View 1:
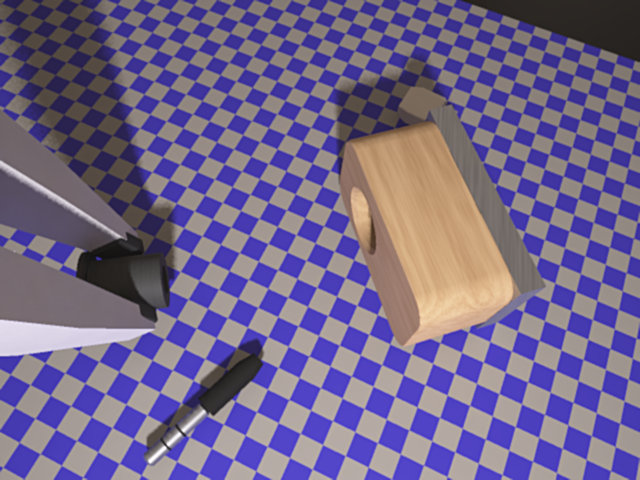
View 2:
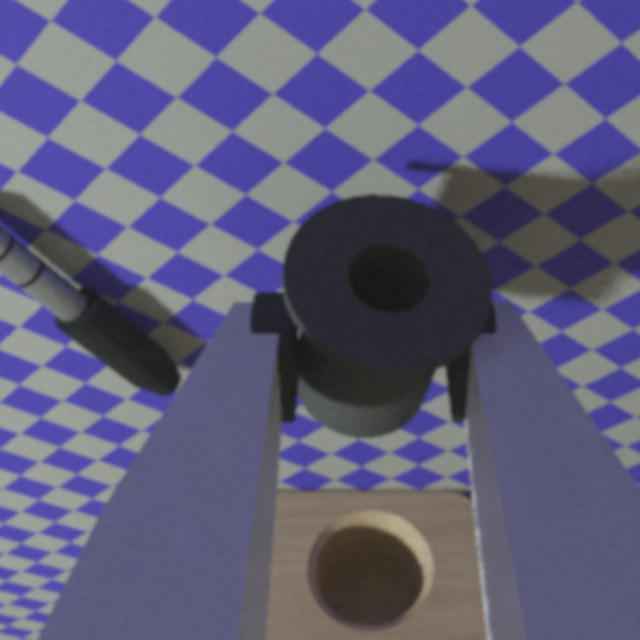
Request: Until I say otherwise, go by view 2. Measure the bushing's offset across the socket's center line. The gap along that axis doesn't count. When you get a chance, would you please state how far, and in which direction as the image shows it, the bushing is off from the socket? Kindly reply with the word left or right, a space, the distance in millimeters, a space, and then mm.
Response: left 2.5 mm
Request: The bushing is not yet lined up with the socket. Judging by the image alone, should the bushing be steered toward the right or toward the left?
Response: Toward the right
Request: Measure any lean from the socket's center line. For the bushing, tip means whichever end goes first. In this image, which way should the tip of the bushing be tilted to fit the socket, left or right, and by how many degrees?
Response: Right, 8 degrees
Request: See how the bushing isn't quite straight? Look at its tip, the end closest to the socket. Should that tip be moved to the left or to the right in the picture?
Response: Right
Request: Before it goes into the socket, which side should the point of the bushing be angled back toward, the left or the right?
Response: It should be angled back toward the right.
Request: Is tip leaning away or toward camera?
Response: away
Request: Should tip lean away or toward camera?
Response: toward
